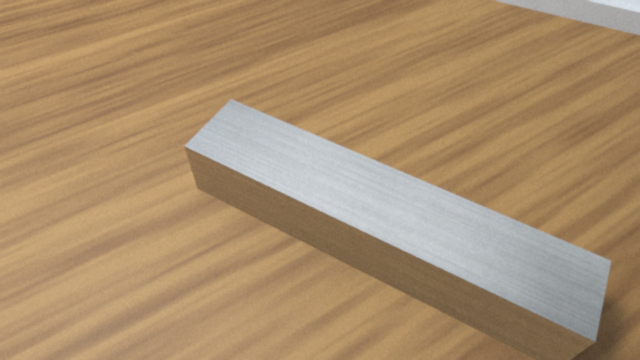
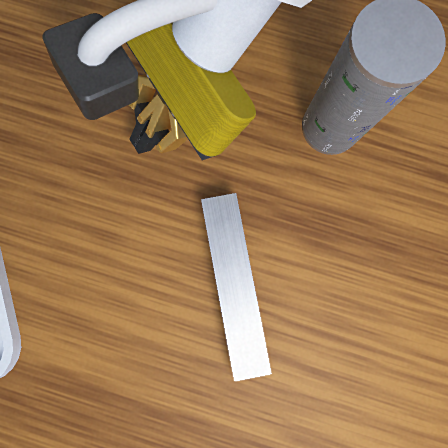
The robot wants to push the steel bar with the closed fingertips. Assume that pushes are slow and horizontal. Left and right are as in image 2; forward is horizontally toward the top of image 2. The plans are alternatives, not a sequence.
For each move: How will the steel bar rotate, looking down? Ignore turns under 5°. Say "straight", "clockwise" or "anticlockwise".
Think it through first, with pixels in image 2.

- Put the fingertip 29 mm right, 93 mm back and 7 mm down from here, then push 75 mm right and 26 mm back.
Center of mass: (234, 283)
Path: (174, 254) to (262, 285)
Looking along the push, its line passes 6 mm left of the center of mass.
Pushing on the left turns it clockwise.
Answer: clockwise

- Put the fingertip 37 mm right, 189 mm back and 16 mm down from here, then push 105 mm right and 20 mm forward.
Center of mass: (234, 283)
Path: (182, 369) to (306, 345)
Looking along the push, its line passes 62 mm right of the center of mass.
Pushing on the right turns it counterclockwise.
Answer: anticlockwise
